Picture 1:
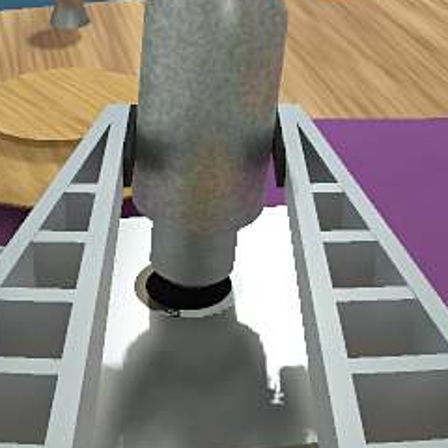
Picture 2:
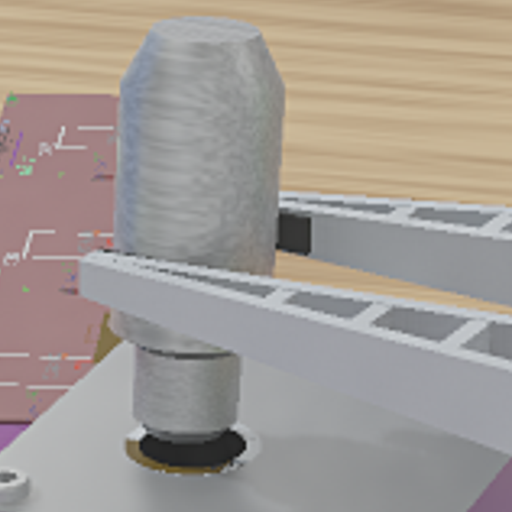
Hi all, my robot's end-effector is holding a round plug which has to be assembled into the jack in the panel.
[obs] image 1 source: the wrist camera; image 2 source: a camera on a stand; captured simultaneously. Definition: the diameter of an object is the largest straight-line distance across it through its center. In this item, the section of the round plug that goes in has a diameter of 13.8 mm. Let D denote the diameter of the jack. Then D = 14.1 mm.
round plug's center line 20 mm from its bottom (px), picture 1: [201, 165]
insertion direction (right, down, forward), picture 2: [0.03, 0.87, 0.48]
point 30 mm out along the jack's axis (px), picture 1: [184, 120]
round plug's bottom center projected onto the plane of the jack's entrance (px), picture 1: [191, 279]
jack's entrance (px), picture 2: [192, 445]
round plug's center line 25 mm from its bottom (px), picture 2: [194, 245]
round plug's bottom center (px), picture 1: [190, 271]
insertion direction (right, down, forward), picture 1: [0.00, 0.94, 0.34]
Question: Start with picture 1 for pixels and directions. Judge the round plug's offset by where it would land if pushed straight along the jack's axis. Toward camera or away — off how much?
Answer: 1.5 mm away from the camera.
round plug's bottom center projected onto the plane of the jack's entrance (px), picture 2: [184, 441]
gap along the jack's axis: 1.7 mm
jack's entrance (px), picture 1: [188, 284]
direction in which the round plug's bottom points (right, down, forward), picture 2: [-0.02, 0.91, 0.41]
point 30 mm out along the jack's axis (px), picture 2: [193, 229]
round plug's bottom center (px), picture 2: [184, 430]
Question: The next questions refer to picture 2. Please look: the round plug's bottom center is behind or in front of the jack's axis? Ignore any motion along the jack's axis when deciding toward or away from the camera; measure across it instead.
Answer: behind
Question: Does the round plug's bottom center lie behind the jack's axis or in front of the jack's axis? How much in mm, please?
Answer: 1.1 mm behind
